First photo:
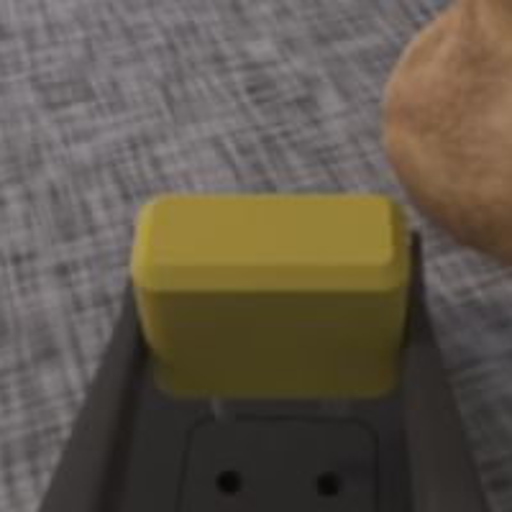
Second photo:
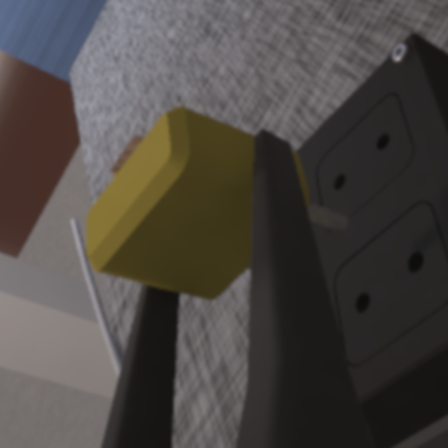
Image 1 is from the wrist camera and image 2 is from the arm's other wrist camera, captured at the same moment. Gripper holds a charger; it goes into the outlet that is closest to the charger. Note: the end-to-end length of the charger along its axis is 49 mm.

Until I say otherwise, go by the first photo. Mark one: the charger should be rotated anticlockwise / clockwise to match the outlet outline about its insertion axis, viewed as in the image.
clockwise
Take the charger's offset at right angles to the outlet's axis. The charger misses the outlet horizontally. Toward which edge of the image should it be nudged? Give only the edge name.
left
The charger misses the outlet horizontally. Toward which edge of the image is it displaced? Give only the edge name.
right
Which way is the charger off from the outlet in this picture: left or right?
right
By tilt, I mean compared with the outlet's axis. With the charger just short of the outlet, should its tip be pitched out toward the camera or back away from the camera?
Out toward the camera
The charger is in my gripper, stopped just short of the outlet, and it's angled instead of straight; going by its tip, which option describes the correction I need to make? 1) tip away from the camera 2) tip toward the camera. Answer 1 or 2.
2
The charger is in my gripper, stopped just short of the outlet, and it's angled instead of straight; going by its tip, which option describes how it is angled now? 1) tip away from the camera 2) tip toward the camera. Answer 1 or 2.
1
